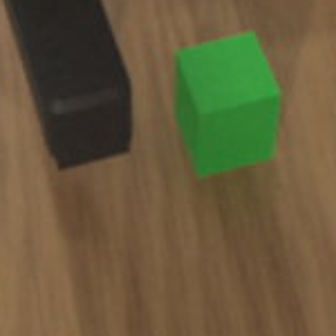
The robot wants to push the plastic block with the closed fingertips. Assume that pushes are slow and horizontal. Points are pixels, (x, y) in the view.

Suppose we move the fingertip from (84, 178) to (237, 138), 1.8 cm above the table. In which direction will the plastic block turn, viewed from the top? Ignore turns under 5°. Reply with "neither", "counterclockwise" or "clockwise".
counterclockwise
